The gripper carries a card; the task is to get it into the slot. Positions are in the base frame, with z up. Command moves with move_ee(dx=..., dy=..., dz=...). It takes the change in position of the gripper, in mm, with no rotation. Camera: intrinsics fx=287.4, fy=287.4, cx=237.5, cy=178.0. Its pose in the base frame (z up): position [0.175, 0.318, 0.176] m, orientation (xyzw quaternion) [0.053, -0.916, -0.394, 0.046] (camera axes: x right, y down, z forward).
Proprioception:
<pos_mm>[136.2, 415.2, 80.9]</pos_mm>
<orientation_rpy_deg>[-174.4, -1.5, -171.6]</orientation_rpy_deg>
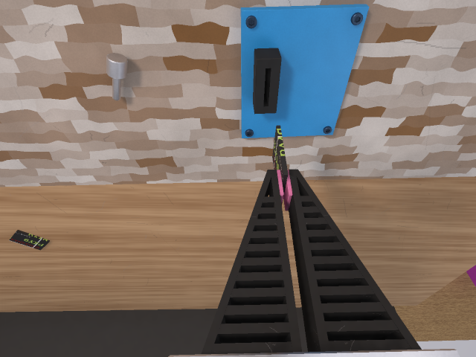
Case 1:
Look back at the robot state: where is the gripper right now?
[136.2, 415.2, 80.9]

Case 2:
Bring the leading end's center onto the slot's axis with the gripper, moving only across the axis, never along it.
move_ee(dx=2.8, dy=-10.4, dz=0.0)

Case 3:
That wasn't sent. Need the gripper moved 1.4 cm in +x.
move_ee(dx=14.0, dy=0.0, dz=0.0)
